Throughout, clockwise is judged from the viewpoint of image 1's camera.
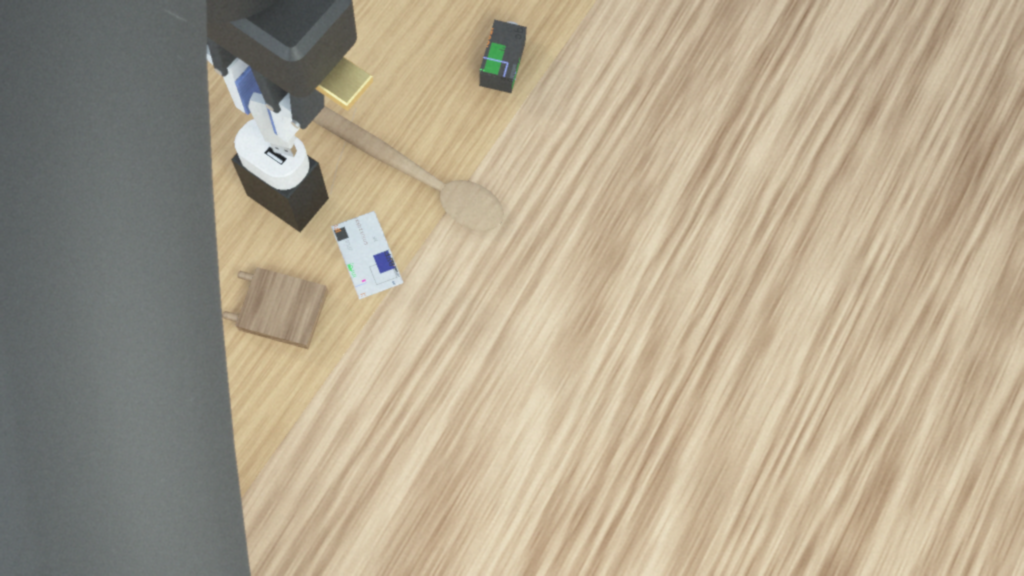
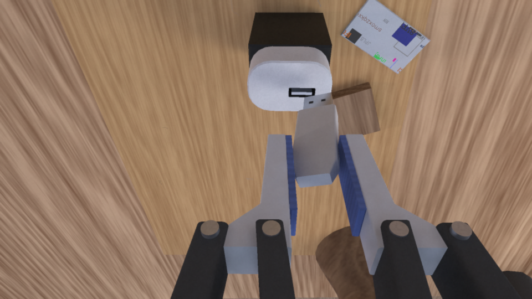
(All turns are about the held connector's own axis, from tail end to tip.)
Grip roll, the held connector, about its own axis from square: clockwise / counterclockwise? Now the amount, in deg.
counterclockwise, 17°
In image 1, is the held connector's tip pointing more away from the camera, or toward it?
away
